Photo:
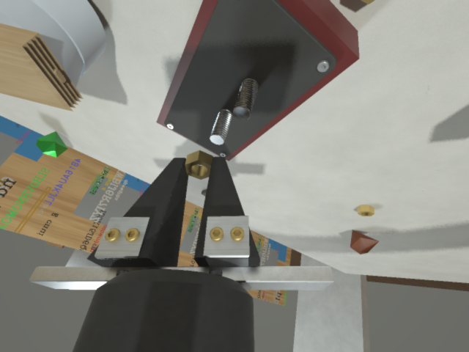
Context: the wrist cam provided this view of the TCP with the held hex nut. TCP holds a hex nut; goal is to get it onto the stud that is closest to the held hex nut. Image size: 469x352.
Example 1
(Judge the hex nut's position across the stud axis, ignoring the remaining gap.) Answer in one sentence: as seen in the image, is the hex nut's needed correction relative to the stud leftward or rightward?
Its needed correction is rightward.
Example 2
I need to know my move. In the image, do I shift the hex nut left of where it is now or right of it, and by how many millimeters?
Right of it, 5.0 mm
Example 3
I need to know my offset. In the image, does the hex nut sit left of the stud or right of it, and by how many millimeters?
Left of it, 5.0 mm
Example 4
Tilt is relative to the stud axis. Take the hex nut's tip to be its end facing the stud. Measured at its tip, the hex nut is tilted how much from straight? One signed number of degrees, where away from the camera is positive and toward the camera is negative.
+12.8°
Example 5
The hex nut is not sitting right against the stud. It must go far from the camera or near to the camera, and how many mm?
Near to the camera, by 6.4 mm.
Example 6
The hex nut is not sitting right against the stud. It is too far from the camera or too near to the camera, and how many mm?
Too far from the camera, by 6.4 mm.
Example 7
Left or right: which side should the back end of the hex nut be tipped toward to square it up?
Left
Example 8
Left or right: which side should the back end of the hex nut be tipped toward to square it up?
Left
